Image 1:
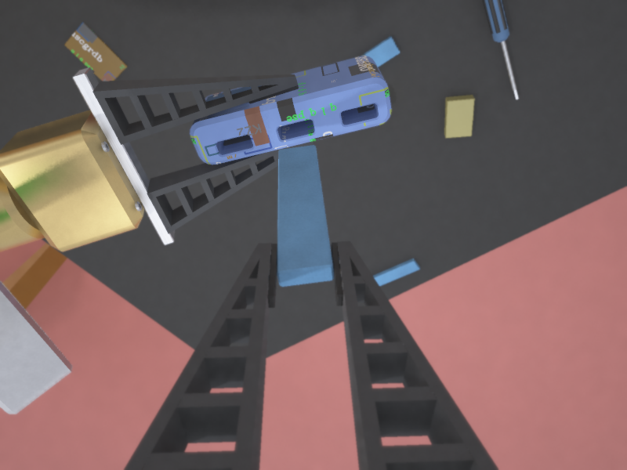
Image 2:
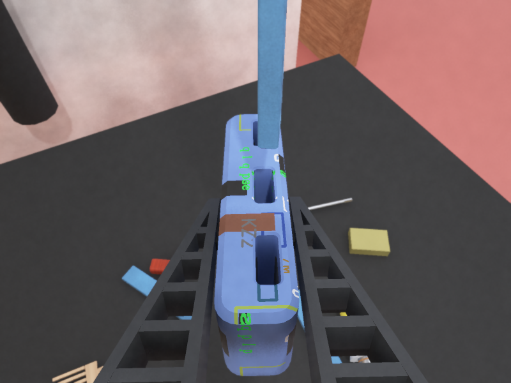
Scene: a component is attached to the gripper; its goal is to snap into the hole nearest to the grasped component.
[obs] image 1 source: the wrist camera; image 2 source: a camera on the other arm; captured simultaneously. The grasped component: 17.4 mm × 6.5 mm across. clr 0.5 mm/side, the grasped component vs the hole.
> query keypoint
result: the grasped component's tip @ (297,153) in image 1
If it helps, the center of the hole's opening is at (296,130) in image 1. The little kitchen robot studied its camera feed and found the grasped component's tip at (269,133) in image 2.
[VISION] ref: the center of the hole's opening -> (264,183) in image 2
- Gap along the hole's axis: 22.7 mm
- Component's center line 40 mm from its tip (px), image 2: (273,2)
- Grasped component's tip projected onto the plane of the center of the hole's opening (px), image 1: (297,133)

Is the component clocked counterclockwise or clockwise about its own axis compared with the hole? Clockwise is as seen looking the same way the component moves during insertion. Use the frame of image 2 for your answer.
Clockwise

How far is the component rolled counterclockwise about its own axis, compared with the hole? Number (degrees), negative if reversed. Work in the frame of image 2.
-7

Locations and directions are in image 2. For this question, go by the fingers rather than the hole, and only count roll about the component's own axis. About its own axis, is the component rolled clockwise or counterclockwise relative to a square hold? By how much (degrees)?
Counterclockwise, 7 degrees
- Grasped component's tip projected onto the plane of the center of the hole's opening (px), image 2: (268,183)

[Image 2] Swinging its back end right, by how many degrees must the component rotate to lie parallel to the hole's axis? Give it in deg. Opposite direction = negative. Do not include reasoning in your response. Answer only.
-1

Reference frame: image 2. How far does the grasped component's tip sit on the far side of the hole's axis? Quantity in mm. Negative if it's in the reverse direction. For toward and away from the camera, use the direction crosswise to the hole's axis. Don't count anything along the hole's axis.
+0.2

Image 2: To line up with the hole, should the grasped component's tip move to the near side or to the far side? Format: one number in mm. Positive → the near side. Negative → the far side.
+0.2

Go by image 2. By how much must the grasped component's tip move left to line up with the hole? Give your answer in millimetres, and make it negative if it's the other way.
+1.8
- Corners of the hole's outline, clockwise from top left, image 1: (276,128), (312,119), (315,133), (280,141)
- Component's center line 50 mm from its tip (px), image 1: (301,211)

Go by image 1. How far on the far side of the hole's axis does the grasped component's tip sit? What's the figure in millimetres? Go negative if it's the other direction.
+1.7
